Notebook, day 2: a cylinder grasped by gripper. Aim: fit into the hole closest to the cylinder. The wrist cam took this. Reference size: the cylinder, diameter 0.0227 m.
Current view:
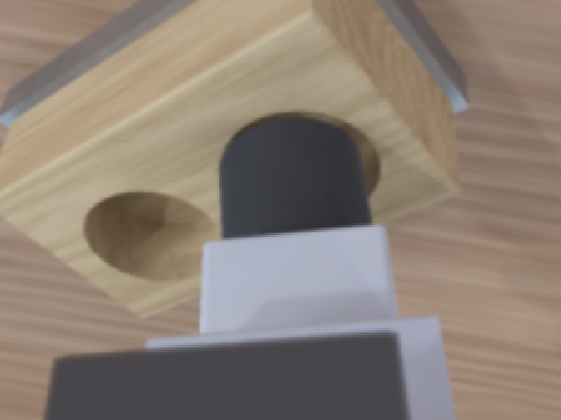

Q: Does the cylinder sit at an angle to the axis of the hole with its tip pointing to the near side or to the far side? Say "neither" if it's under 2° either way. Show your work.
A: If it were straight, the cylinder would be seen about 45° from end-on
It's seen about 49° from end-on
Its tail end leans 49 - 45 = 4° to the far side, so its tip points to the near side
Answer: near side
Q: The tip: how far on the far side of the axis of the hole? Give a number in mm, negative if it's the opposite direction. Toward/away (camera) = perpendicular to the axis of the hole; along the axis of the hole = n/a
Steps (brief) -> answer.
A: Tip at (289, 167), hole at (299, 171)
Gap along the axis ≈ 3.2 mm
Pushed straight in, it lands at (290, 153)
Its miss has a component of 17.1 px to the near side
Scale that way ≈ 4.35 px/mm
Offset = 17.1 / 4.35 = 3.9 mm
Answer: -3.9
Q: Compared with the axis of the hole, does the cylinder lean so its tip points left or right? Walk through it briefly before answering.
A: Tip at (289, 167)
10 mm back along its center line: (295, 217)
If it were straight, that would be at (285, 215)
The difference has a component of 9.3 px right
At about 6.62 px/mm, that's 9.3 / 6.62 = 1.4 mm
Its tail end leans asin(1.4 / 10) = 8° that way, so its tip points left
Answer: left
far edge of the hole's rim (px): (295, 223)
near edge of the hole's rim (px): (304, 111)
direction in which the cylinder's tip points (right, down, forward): [-0.03, -0.82, 0.58]
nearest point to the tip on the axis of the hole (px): (298, 185)
